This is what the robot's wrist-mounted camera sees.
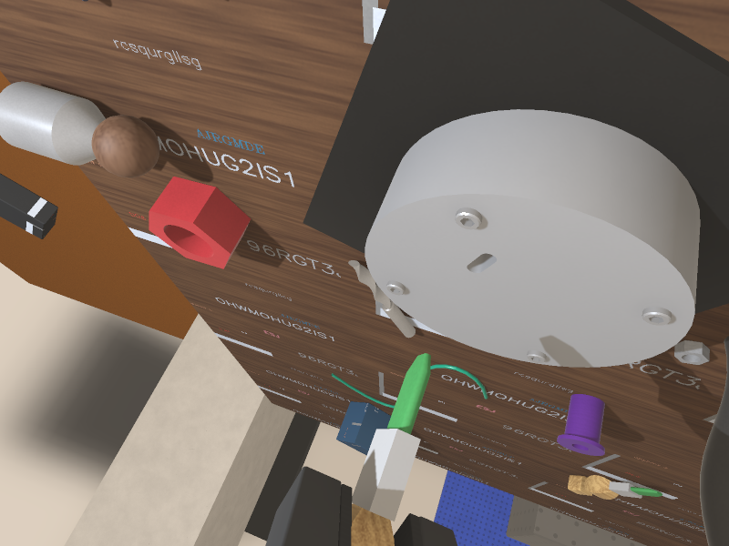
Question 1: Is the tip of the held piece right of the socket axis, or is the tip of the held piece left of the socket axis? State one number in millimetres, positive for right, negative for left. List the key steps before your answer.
Tip at (424, 355), socket at (481, 263)
Gap along the axis ≈ 30.0 mm
Pushed straight in, it lands at (456, 256)
Its miss has a component of 25.7 px left
Scale that way ≈ 3.76 px/mm
Offset = 25.7 / 3.76 = 6.8 mm
=> -6.8
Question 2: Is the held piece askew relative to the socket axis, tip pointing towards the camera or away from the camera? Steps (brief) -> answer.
If it were straight, the held piece would be seen about 70° from end-on
It's seen about 73° from end-on
Its back end leans 73 - 70 = 3° away from the camera, so its tip points towards the camera
=> Towards
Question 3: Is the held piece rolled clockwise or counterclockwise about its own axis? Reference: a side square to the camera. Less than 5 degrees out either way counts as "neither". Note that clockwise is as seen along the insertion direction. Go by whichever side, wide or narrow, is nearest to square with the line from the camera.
Clockwise
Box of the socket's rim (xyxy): [467, 253, 496, 273]
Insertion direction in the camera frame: [0.35, -0.83, 0.44]
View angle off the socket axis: 58 degrees
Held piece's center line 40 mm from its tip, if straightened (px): (367, 528)
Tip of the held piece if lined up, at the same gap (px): (451, 365)
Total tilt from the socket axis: 3 degrees
